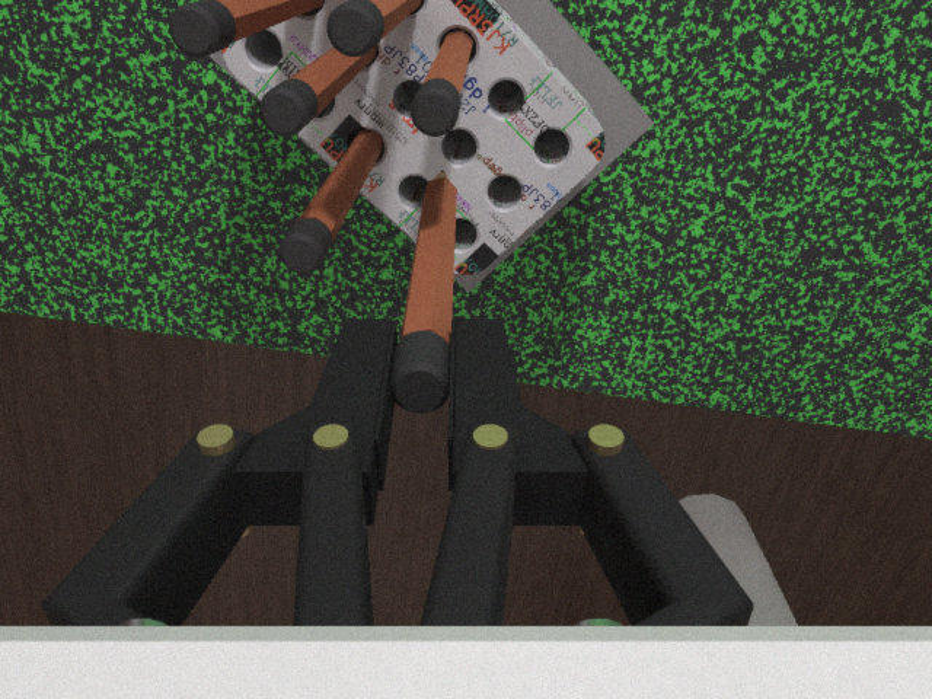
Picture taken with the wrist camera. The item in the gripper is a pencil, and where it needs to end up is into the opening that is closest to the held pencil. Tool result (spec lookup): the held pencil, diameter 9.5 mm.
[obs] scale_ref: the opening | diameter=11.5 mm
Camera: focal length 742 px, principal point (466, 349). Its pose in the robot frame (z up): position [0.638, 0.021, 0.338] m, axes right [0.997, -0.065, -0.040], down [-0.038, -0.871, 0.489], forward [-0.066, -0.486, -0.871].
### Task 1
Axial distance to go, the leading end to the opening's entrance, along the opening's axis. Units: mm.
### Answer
Unclear from nearly end-on: roughly 0 to 26 mm. A look from the side would help.
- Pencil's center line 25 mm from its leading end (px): (439, 197)
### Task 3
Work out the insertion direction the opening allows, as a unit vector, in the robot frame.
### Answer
[0.00, 0.00, -1.00]
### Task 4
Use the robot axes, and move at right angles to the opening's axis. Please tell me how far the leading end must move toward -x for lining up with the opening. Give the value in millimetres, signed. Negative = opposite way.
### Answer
-4
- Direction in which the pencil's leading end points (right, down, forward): [0.00, -0.49, 0.87]
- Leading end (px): (442, 171)
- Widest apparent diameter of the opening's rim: 36 px
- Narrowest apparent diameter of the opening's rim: 35 px
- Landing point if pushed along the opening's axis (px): (447, 152)
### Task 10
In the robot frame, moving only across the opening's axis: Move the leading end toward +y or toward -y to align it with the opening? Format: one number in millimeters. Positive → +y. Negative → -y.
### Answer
1
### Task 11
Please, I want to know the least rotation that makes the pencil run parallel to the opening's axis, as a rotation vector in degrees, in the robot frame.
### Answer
[0, -2, 0]
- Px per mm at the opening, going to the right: 3.1
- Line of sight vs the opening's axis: 14 deg
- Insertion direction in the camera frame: [0.04, -0.49, 0.87]
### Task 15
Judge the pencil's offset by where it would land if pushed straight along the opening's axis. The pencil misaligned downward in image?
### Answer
Yes
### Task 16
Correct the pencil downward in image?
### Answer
No
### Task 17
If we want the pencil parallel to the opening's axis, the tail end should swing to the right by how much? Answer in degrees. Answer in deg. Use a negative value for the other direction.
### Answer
-2
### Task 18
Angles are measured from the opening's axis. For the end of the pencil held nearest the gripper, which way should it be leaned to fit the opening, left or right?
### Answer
left
